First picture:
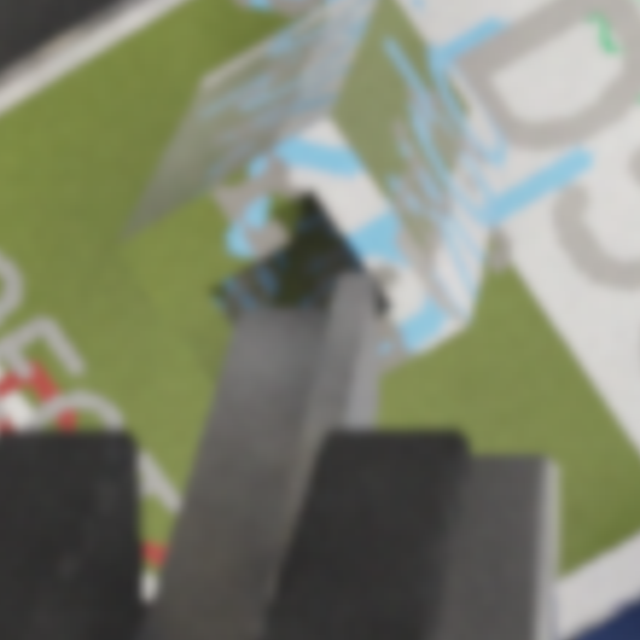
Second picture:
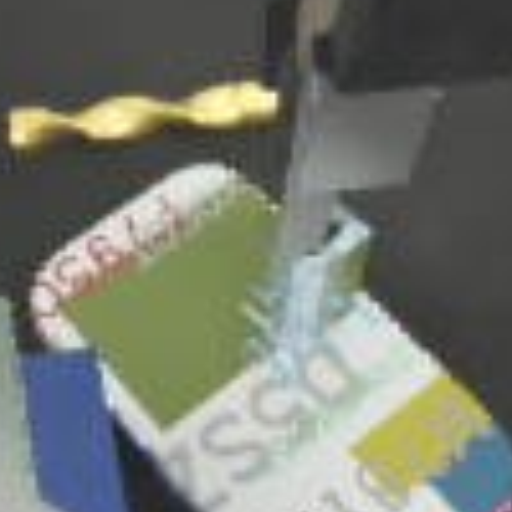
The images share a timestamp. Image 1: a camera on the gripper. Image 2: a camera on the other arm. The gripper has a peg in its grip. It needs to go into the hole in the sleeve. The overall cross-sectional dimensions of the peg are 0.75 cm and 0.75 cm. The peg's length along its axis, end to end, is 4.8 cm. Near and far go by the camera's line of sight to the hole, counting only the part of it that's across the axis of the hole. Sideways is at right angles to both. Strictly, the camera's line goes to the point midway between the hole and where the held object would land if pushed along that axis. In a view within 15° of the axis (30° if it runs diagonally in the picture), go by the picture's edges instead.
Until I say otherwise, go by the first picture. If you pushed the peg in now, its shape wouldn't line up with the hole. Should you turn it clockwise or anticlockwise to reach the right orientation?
Turn it anticlockwise.
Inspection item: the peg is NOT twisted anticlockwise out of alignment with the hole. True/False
True
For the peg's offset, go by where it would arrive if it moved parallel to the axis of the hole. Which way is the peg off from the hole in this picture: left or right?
right
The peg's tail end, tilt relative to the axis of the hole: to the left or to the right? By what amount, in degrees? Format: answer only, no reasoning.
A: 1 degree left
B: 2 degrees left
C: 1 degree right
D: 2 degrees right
D
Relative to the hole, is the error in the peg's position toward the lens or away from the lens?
Away from the lens
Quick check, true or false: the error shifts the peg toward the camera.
False
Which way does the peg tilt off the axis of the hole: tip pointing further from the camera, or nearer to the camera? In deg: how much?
2 degrees further
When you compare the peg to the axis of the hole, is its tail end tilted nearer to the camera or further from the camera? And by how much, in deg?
2 degrees nearer
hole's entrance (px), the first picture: (292, 284)
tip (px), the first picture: (309, 338)
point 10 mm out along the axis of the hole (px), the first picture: (265, 354)
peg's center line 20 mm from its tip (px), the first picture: (274, 480)
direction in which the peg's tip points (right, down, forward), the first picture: [-0.05, -0.22, 0.98]
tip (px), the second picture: (294, 232)
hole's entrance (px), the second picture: (311, 227)
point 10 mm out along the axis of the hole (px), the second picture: (316, 195)
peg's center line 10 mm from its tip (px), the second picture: (301, 202)
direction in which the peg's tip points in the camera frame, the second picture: [0.05, 0.58, 0.81]
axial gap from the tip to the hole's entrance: 0 mm
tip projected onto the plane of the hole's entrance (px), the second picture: (294, 233)
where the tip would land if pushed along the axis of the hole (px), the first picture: (310, 335)
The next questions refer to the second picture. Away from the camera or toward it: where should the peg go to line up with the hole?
Away from it
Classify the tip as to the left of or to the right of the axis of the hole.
left
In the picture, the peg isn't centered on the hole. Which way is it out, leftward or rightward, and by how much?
Leftward, 3 mm
